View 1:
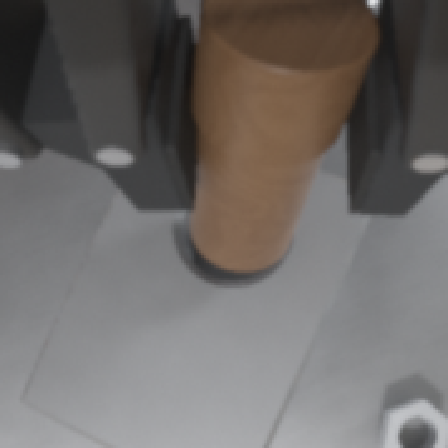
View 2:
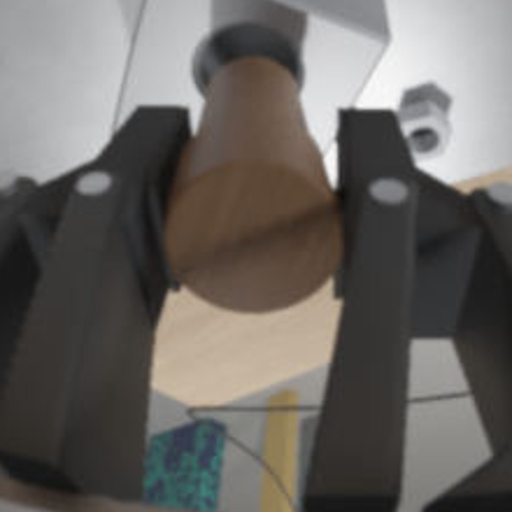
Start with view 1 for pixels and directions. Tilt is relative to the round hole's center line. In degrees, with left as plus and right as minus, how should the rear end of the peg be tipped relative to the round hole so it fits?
+8°
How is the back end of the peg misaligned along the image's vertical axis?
Tilted up
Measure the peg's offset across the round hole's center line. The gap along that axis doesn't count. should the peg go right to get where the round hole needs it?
no
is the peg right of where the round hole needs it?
yes
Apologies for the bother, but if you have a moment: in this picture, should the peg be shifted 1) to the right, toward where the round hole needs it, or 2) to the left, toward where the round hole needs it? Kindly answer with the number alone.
2
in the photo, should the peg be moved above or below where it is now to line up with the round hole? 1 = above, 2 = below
1
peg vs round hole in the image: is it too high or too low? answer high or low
low
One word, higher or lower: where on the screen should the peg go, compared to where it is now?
higher
